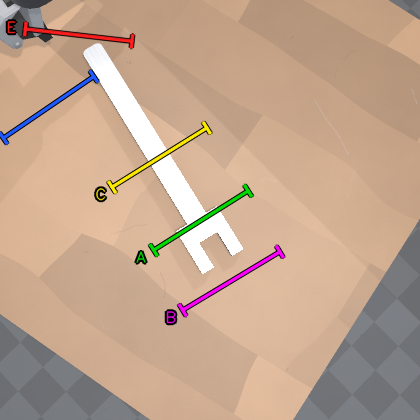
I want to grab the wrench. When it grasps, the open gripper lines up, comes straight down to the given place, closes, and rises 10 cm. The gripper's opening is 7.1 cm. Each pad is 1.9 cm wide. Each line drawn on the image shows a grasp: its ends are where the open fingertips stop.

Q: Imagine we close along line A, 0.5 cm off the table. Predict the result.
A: It's held firmly, and lifts cleanly.
